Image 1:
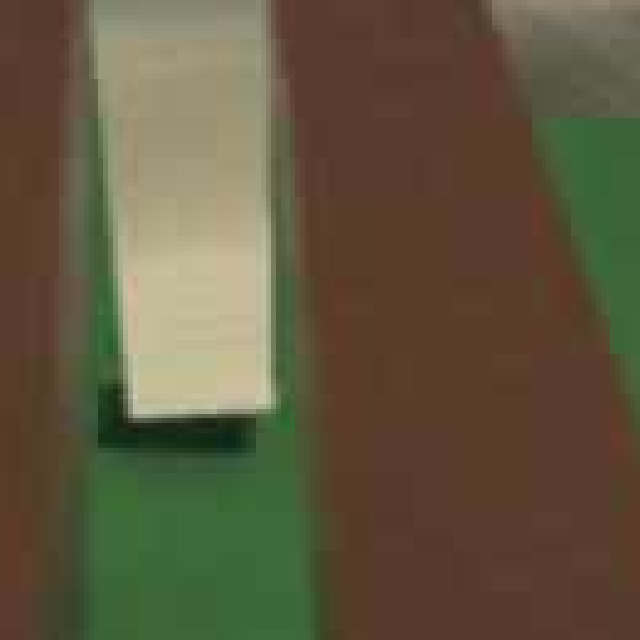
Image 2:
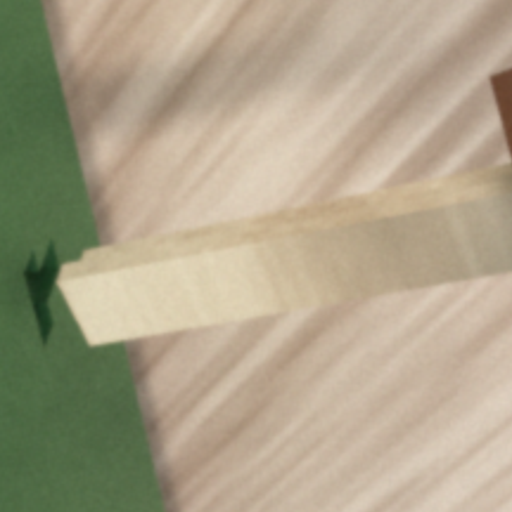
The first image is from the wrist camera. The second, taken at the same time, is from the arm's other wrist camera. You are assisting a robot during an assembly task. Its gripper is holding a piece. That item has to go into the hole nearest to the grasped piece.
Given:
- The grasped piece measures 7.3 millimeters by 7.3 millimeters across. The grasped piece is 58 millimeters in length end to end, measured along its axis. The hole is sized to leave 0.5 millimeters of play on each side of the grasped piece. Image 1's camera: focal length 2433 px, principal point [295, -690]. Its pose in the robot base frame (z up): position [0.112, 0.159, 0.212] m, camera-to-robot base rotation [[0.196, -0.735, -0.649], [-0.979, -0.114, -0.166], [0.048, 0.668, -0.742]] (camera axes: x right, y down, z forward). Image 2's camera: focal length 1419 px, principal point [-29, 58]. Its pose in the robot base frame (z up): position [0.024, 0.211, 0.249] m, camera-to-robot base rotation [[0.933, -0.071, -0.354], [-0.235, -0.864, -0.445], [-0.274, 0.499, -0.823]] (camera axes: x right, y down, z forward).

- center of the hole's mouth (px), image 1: [175, 372]
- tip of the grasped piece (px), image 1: [198, 344]
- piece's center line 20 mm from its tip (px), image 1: [187, 144]
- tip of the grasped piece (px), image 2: [82, 287]
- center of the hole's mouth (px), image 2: [45, 281]
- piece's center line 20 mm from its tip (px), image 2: [302, 244]
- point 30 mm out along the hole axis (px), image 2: [397, 275]
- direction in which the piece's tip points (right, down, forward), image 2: [-0.87, 0.24, 0.42]
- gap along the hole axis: 3.2 mm
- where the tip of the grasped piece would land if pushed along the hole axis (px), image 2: [47, 287]
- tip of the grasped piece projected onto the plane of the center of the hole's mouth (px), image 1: [188, 372]
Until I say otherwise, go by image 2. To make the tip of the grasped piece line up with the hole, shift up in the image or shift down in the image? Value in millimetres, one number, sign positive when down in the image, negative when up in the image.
-0.5
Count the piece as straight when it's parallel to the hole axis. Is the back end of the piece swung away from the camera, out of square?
No
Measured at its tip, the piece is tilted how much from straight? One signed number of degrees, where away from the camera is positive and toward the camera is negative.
+7°
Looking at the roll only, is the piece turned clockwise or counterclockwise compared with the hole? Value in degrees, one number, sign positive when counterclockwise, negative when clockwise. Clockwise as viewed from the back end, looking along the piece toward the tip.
1
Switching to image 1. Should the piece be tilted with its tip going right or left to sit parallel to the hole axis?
left
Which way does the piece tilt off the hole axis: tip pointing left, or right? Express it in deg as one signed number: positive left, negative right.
-11
